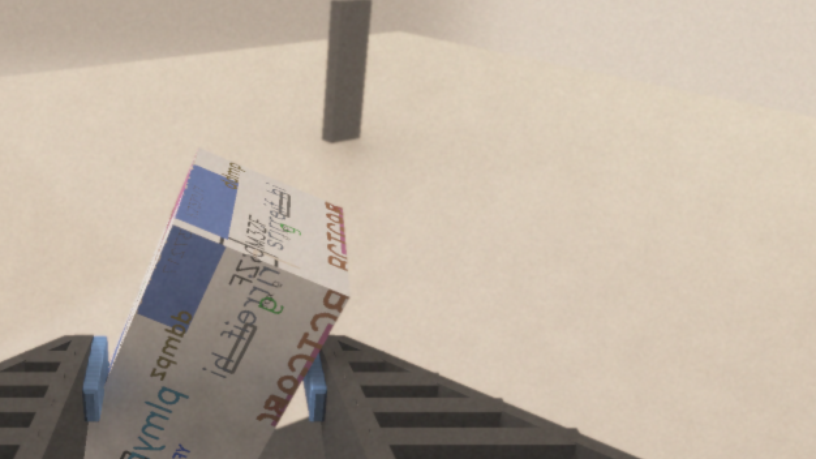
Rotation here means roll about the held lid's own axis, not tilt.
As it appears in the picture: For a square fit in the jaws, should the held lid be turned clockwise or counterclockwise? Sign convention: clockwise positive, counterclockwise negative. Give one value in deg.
-22
